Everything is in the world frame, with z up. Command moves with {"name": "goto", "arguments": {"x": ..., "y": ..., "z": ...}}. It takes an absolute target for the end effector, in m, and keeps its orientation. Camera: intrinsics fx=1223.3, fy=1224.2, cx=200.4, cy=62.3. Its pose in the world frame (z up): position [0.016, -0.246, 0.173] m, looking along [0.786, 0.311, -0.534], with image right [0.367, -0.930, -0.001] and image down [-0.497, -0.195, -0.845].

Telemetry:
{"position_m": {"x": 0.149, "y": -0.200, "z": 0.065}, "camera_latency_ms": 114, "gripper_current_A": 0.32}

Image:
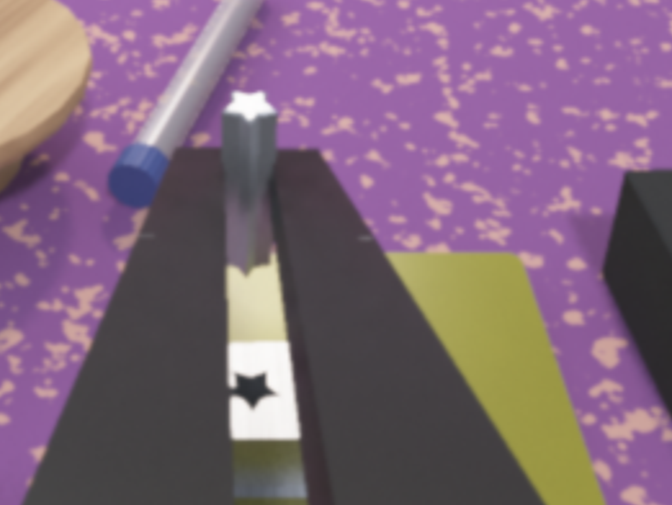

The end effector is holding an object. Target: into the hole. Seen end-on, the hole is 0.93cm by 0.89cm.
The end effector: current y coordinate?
-0.200

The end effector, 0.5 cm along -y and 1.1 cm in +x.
{"name": "goto", "arguments": {"x": 0.160, "y": -0.205, "z": 0.065}}

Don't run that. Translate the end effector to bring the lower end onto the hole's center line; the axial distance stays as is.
{"name": "goto", "arguments": {"x": 0.150, "y": -0.201, "z": 0.065}}
